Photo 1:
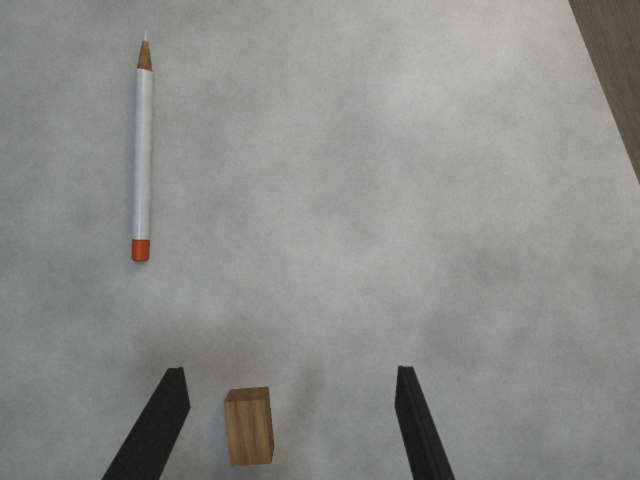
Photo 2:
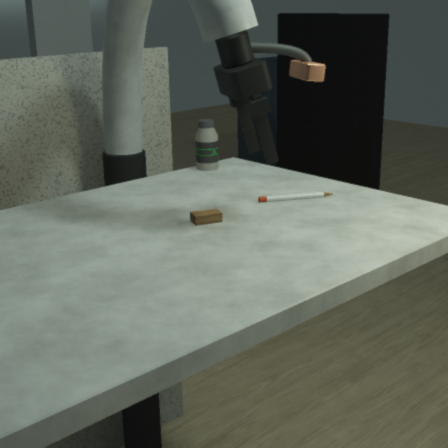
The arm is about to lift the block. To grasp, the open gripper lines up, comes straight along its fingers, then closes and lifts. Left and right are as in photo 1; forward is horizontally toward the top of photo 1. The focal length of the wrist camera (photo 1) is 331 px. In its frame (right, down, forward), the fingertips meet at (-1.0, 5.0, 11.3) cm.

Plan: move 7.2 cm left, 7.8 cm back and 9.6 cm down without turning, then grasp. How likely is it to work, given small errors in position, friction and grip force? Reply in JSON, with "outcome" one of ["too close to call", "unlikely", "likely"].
{"outcome": "unlikely"}

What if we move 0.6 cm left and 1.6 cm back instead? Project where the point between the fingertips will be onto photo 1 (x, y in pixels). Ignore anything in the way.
(275, 431)
